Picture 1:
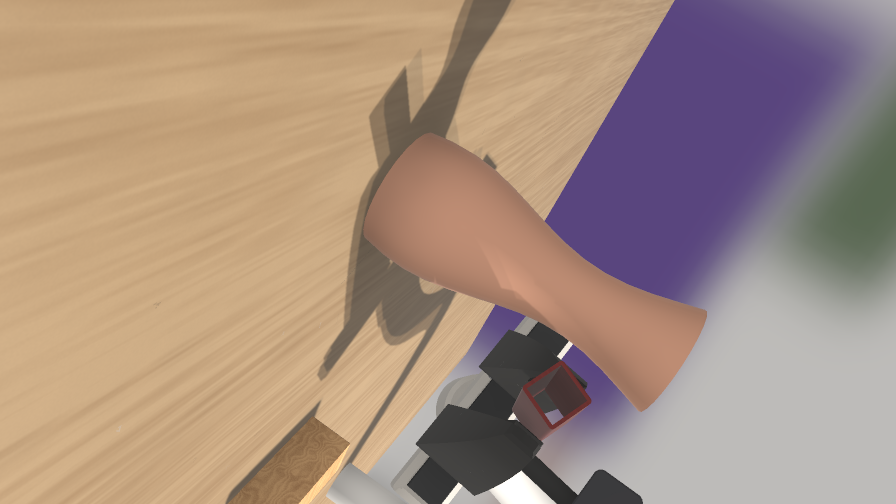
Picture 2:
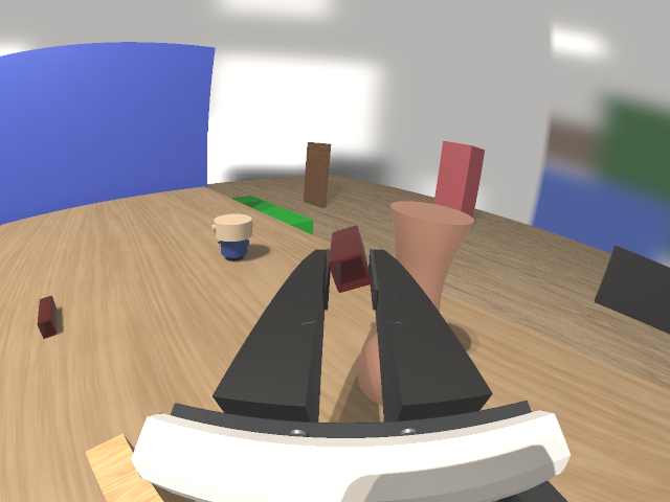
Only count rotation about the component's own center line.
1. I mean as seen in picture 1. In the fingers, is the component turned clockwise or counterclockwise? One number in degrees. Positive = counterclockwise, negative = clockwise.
-17.2

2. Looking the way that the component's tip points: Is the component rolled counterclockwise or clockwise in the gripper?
counterclockwise

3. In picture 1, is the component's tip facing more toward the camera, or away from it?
toward

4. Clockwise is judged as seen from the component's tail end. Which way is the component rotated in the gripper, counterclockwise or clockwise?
counterclockwise
